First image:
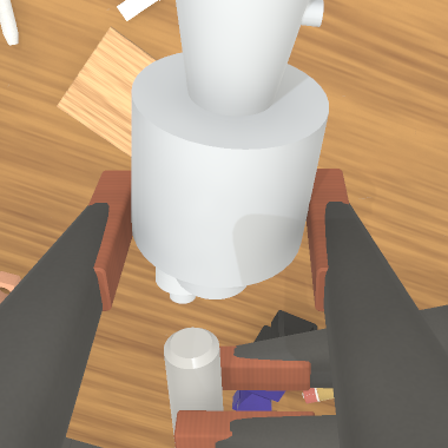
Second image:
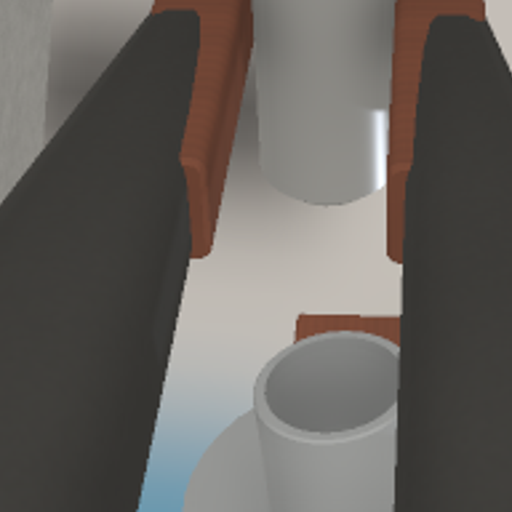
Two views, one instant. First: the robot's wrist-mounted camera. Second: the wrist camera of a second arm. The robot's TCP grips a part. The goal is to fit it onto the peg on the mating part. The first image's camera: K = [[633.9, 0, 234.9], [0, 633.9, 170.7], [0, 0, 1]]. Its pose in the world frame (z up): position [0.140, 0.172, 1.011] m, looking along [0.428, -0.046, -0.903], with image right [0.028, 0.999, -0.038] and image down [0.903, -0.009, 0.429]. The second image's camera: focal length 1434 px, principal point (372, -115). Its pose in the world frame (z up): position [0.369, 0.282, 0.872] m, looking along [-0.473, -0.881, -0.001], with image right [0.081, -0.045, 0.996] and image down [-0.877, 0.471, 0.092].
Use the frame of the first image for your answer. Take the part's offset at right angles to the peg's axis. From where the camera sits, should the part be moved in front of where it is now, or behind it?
behind
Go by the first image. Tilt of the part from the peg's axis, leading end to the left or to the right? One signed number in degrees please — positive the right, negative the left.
-7
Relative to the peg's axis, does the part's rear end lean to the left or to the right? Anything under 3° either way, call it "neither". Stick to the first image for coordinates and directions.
Right
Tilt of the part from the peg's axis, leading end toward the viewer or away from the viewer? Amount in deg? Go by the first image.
7° away
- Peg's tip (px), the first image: (191, 342)
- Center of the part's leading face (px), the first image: (212, 271)
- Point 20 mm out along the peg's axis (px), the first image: (186, 287)
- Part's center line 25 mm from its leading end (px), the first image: (220, 196)
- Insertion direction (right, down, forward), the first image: [0.03, 0.86, 0.50]
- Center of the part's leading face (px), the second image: (334, 382)
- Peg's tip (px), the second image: (329, 172)
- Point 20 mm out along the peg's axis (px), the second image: (332, 299)
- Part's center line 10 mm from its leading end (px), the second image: (343, 448)
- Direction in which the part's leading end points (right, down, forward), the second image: [-0.10, -0.93, -0.35]
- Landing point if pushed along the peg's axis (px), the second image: (330, 215)
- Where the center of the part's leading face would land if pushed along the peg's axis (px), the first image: (217, 344)
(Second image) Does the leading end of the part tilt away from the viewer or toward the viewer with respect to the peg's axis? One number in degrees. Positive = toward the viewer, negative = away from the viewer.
-8
